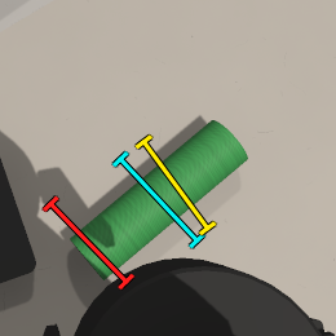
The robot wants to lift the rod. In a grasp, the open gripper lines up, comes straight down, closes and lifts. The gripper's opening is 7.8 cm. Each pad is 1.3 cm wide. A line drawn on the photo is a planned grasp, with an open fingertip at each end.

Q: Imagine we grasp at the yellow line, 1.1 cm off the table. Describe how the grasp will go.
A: It's held firmly, and lifts cleanly.
